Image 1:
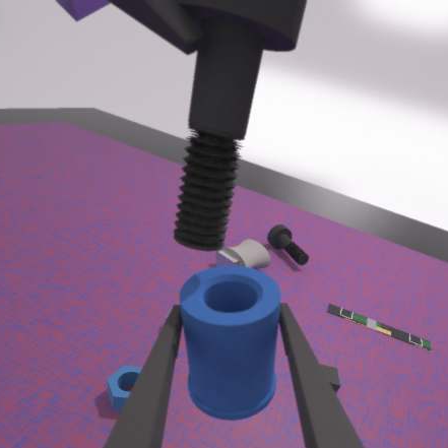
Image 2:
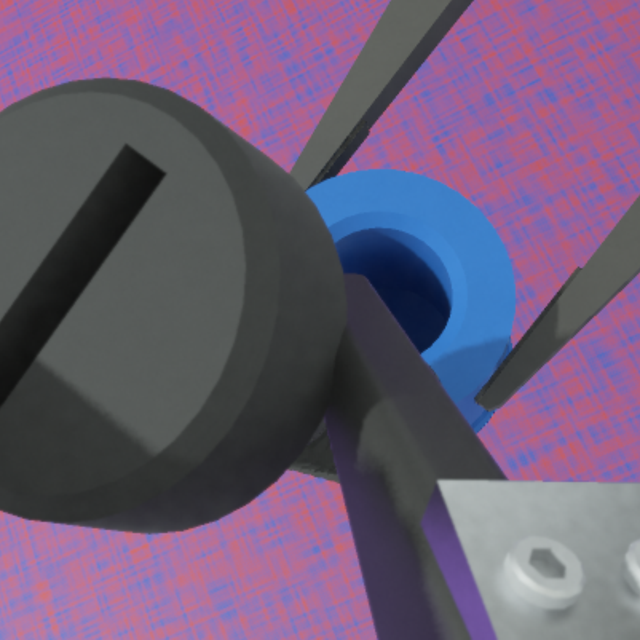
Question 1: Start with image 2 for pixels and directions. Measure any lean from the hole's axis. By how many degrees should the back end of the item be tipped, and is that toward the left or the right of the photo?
16°, toward the right.
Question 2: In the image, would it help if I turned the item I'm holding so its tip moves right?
No
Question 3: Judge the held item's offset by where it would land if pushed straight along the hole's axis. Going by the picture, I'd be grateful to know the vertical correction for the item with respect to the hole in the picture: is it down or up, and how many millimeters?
Up, 19.0 mm
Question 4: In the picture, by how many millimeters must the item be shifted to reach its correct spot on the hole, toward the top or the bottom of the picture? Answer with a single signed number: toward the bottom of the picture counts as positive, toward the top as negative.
-19.0 mm
